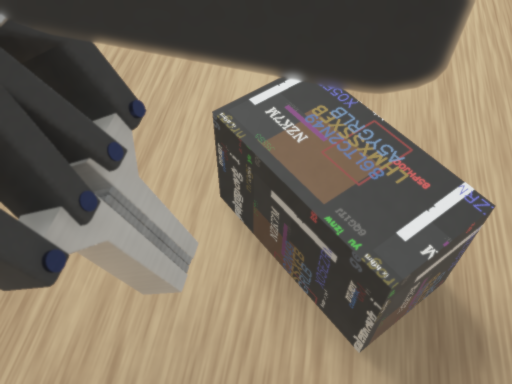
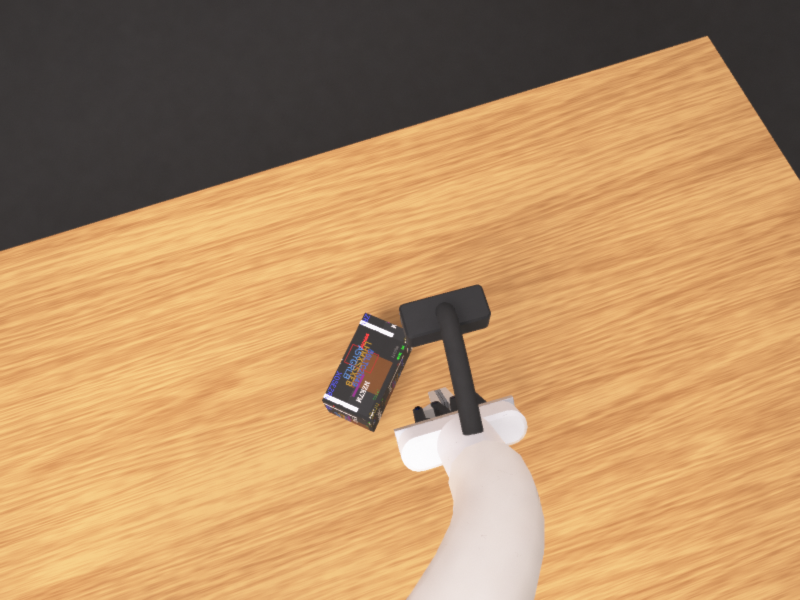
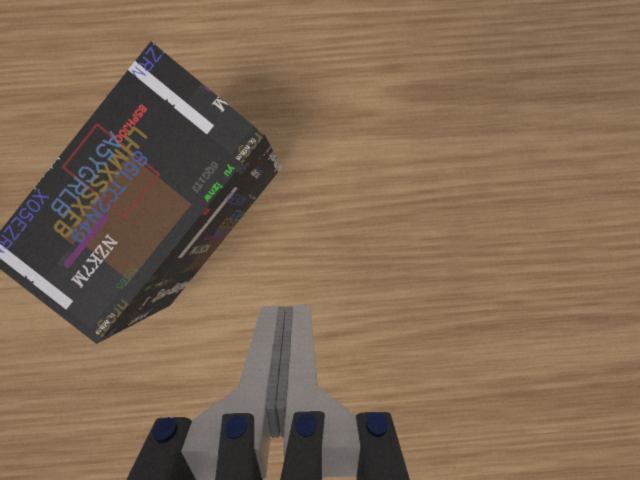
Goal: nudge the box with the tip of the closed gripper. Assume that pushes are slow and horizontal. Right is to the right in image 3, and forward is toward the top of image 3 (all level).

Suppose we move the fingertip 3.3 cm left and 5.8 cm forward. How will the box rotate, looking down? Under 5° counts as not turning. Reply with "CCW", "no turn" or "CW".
CCW

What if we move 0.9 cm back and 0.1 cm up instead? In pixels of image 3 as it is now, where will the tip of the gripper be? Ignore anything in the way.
[287, 348]
